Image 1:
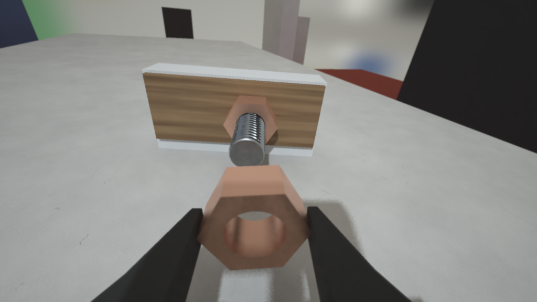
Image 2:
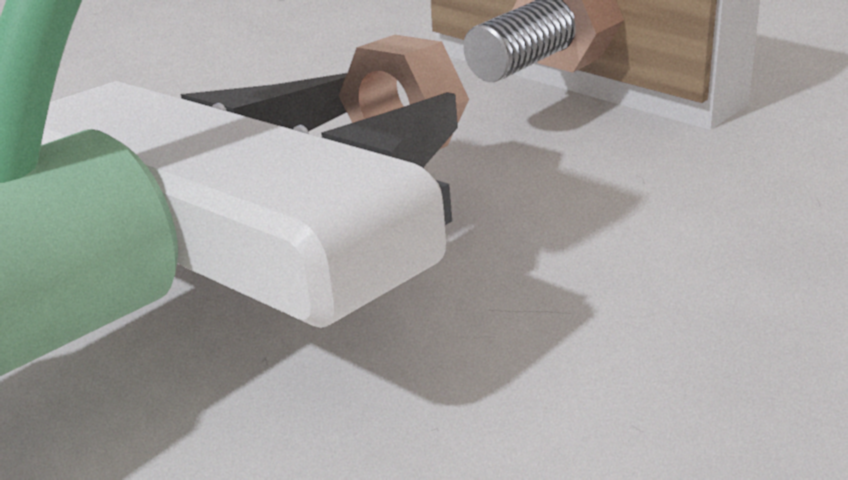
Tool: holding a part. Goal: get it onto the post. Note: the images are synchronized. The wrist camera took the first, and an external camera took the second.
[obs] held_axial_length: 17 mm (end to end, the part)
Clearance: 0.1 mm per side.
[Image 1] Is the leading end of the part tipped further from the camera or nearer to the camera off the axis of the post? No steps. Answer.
Further
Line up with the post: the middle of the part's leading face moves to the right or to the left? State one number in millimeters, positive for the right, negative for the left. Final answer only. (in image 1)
-5.6
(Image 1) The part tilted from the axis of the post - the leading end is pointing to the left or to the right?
Left
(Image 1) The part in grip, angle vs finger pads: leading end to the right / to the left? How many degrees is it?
3° left
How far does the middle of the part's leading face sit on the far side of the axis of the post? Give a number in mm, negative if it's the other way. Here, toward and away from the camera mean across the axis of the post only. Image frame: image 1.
-1.9
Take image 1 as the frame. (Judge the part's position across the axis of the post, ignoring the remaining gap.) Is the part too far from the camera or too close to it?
Too close to the camera, by 1.9 mm.
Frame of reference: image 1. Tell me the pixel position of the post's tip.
(246, 154)
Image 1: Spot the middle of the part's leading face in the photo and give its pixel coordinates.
(254, 201)
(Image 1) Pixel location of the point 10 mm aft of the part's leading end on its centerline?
(254, 219)
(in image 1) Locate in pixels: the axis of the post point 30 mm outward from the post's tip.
(241, 193)
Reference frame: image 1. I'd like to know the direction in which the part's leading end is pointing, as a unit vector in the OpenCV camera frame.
[-0.07, -0.44, 0.89]
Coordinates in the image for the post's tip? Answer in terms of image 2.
(484, 55)
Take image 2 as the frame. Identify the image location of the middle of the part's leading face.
(422, 90)
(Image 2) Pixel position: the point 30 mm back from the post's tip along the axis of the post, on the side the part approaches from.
(421, 84)
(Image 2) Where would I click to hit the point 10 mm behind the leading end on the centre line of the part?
(400, 98)
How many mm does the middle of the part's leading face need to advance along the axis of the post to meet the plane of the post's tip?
35.8 mm
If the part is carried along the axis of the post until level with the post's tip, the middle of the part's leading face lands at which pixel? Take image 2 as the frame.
(497, 54)
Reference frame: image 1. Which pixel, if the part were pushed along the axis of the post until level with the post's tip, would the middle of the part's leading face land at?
(257, 153)
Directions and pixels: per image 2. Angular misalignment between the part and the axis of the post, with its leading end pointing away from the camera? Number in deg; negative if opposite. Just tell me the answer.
+5
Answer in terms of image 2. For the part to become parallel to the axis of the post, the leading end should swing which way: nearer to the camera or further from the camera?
Nearer
